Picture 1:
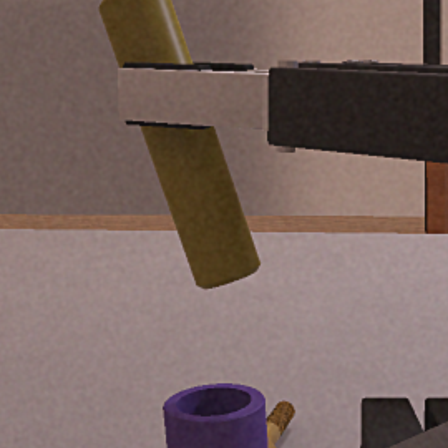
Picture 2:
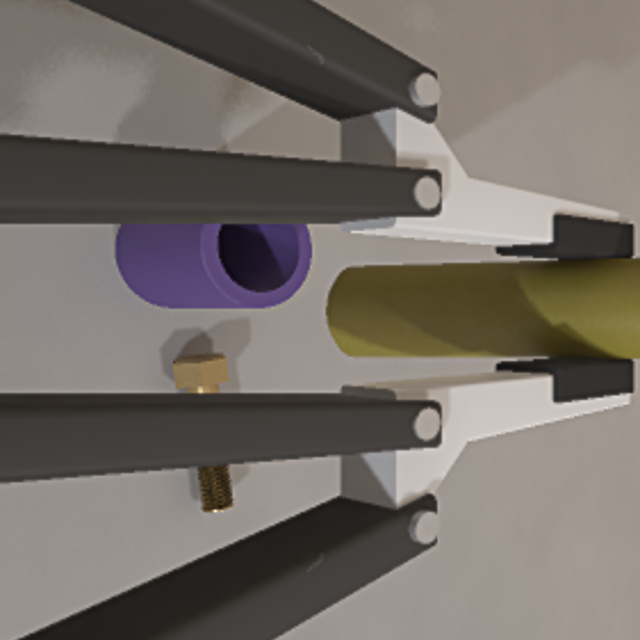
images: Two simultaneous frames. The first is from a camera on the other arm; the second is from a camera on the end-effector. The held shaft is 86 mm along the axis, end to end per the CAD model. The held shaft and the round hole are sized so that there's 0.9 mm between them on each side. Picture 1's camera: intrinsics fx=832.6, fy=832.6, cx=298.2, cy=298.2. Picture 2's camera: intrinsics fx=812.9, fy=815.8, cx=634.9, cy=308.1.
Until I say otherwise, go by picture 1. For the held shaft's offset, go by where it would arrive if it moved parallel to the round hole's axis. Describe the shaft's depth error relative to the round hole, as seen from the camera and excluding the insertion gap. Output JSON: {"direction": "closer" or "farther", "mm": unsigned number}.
{"direction": "farther", "mm": 14}

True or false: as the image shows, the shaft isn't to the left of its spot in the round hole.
True

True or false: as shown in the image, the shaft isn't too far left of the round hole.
True

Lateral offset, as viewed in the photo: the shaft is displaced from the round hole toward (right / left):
Right

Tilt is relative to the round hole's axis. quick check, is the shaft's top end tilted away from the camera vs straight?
yes

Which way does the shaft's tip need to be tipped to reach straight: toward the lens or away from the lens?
Away from the lens, by 7°.

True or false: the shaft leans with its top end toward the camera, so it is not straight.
False

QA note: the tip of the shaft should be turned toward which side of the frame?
Left
